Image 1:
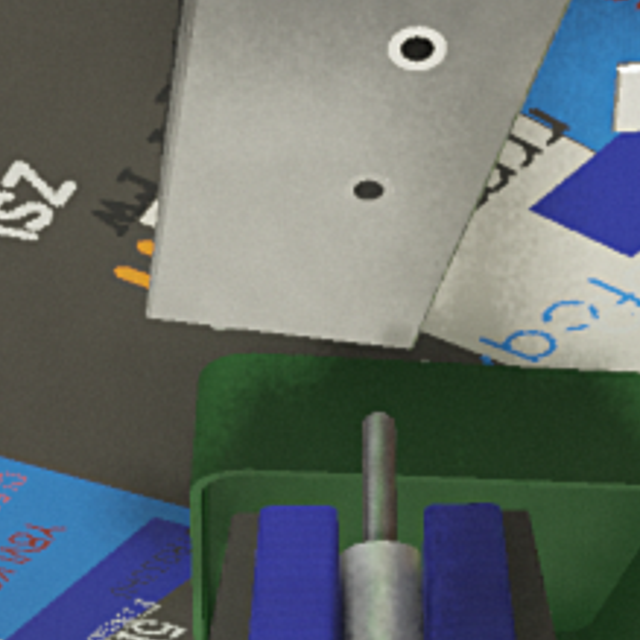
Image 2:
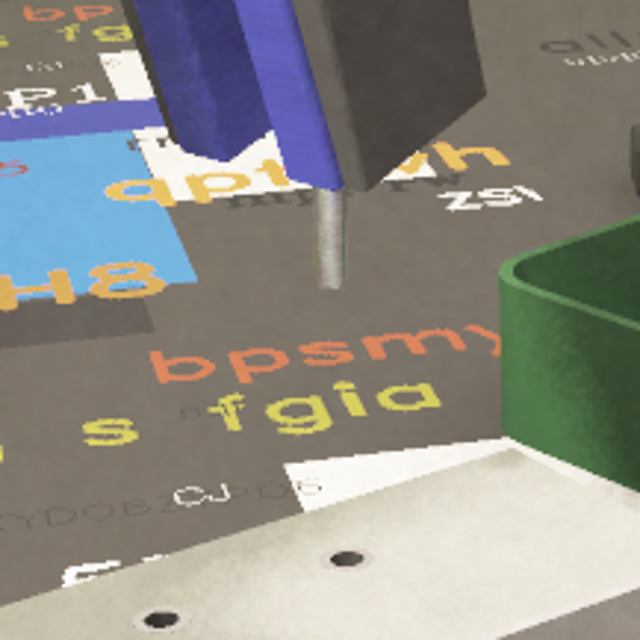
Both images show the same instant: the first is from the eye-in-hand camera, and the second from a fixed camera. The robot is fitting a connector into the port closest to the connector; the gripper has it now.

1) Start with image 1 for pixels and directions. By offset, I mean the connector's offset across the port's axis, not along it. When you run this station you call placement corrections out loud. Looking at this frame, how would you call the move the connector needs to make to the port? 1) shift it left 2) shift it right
1
